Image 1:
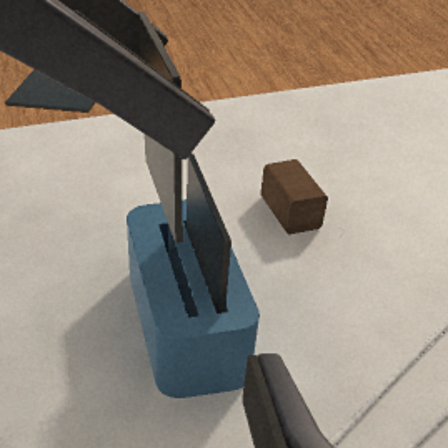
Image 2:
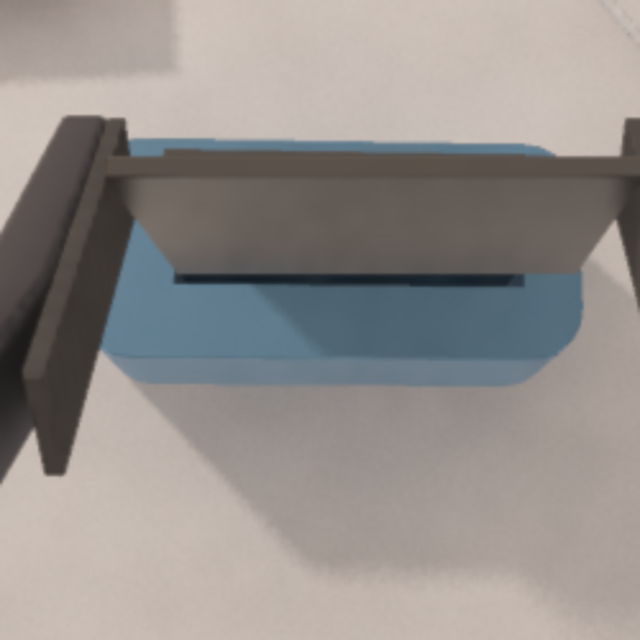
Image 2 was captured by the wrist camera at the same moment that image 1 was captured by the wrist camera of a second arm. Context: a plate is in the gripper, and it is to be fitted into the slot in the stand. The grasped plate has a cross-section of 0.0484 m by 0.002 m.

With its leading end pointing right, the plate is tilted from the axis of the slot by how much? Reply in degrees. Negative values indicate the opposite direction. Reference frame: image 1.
1
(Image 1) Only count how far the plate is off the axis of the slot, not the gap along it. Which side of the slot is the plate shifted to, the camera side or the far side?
The camera side, 3.5 mm.
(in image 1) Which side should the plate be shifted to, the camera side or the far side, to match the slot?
The far side, 3.5 mm.
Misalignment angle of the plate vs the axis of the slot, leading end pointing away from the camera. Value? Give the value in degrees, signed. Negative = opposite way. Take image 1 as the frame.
-3
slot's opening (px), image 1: (177, 266)
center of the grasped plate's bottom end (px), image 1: (162, 198)
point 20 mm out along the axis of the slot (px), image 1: (178, 214)
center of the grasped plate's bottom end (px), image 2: (377, 266)
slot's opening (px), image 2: (350, 273)
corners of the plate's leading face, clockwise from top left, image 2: (178, 257), (575, 257), (575, 274), (178, 274)
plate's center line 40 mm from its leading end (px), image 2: (374, 175)
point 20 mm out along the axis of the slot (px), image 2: (354, 239)
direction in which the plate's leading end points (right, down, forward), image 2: [0.00, 0.25, 0.97]
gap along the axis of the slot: 27.8 mm
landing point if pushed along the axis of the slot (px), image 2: (367, 309)
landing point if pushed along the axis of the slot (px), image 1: (163, 273)
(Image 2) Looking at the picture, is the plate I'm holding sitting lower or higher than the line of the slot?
lower
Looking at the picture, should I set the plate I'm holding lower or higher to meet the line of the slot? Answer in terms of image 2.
higher
